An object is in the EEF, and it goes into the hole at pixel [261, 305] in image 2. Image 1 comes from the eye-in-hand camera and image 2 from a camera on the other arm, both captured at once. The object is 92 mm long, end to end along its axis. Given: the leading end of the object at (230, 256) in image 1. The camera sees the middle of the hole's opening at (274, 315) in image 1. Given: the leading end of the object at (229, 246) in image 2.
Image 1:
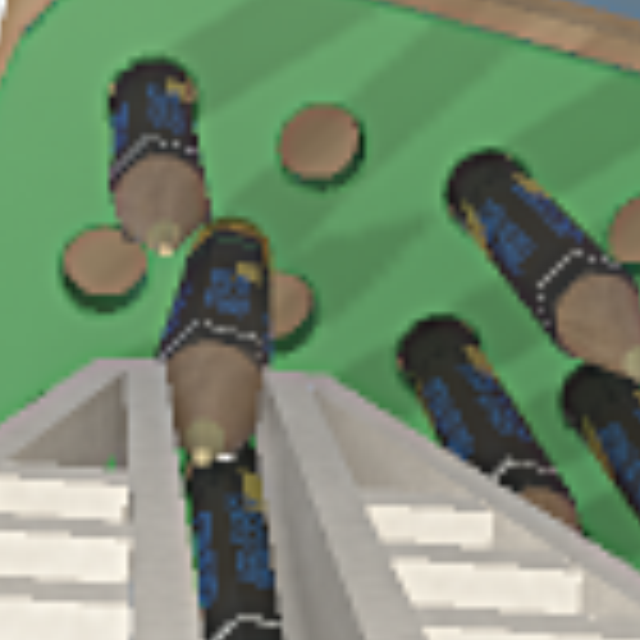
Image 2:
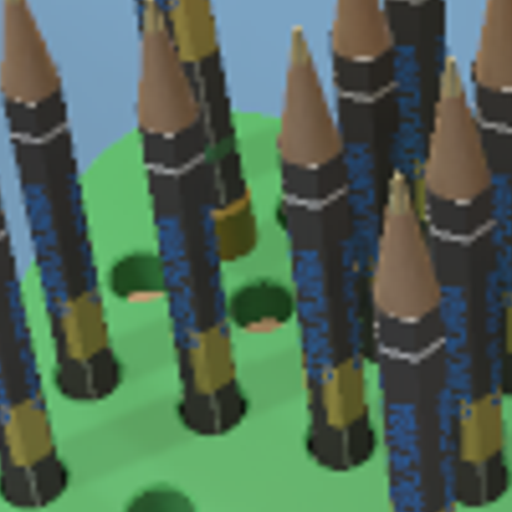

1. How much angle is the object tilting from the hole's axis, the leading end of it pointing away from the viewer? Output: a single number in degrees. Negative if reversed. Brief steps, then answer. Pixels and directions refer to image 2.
Leading end at (229, 246)
30 mm back along its center line: (193, 57)
If it were straight, that would be at (205, 73)
The difference has a component of 19.3 px away from the viewer
At about 6.05 px/mm, that's 19.3 / 6.05 = 3.2 mm
Its tail end leans asin(3.2 / 30) = 6° that way, so its leading end points toward the viewer
=> -6

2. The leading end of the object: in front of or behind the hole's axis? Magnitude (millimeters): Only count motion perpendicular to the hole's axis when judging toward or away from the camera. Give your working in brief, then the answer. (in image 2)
Image 2: leading end at (229, 246), hole at (261, 305)
Image 1: leading end at (230, 256), hole at (274, 315)
Let g be the gap along the axis, d the offset away from image 2's camera, and s the offset to the right in image 2
s ≈ -2.9 mm
In image 2 it looks 7.6 mm out along the axis: 0.65 g + 0.76 d = 7.6
In image 1 it looks -6.3 mm out along the axis: 0.24 g - 0.97 d + 0.07 s = -6.3
Solving: g = 3.4 mm, d = 7.1 mm
=> behind, 7.1 mm

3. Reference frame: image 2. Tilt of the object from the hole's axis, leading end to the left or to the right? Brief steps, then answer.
Leading end at (229, 246)
30 mm back along its center line: (193, 57)
If it were straight, that would be at (205, 73)
The difference has a component of 10.5 px to the left
At about 8.61 px/mm, that's 10.5 / 8.61 = 1.2 mm
Its tail end leans asin(1.2 / 30) = 2° that way, so its leading end points to the right
=> right
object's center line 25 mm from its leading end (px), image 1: (225, 290)
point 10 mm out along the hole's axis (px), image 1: (282, 342)
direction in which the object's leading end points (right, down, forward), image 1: [-0.05, 0.00, 1.00]
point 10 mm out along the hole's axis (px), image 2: (254, 250)
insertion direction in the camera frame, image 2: [0.11, 0.75, 0.66]
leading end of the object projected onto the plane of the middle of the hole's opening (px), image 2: (232, 264)
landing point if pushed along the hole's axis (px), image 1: (229, 248)

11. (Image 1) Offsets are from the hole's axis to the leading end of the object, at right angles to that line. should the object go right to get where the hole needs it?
yes
